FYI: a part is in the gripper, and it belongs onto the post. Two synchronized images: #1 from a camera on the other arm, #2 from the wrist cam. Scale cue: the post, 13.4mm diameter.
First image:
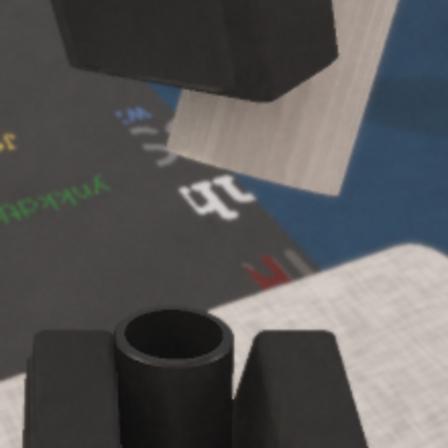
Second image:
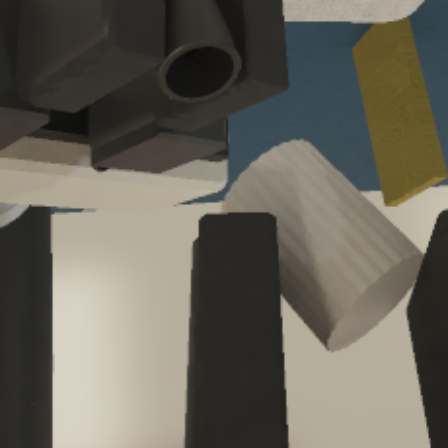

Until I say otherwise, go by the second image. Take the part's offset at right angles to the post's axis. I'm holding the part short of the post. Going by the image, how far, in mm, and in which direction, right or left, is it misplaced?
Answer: 3.6 mm, right

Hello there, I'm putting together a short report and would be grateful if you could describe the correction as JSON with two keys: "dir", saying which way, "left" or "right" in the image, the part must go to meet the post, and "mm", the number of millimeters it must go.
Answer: {"dir": "left", "mm": 3.6}

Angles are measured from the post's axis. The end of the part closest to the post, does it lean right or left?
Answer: It leans left.

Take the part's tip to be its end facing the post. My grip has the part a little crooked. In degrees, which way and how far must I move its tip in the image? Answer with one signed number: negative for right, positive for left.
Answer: -20°

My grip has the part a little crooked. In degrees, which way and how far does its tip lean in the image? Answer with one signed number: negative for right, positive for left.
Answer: 20°

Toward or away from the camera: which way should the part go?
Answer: Toward the camera

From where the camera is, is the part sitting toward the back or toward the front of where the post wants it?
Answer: back

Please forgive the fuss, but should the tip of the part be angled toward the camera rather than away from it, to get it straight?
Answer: No

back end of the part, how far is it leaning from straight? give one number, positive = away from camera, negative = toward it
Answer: +5°

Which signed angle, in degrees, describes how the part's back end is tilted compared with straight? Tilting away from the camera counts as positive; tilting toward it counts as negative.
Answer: +5°
